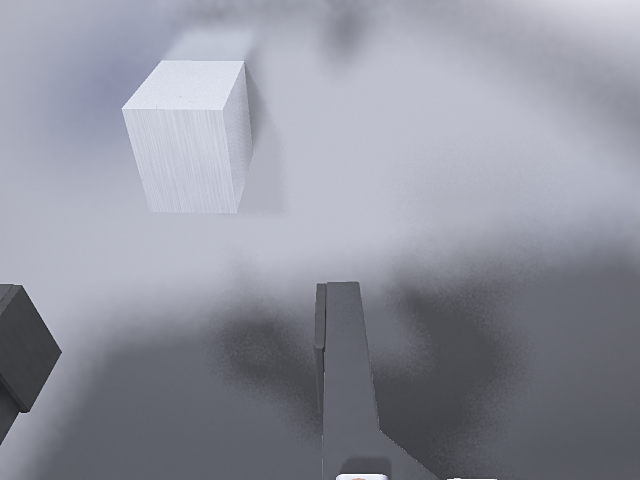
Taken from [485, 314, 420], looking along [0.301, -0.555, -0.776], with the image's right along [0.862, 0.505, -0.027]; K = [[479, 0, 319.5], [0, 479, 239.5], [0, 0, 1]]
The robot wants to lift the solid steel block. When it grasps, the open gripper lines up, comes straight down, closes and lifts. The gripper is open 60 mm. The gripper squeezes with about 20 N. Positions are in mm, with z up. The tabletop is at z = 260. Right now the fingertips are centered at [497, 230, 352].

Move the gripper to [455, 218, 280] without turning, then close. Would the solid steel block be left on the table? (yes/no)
yes

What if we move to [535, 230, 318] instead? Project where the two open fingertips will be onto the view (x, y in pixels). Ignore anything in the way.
[232, 281] and [436, 279]

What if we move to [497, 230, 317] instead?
[104, 223] and [322, 220]

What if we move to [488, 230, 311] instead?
[81, 198] and [295, 195]
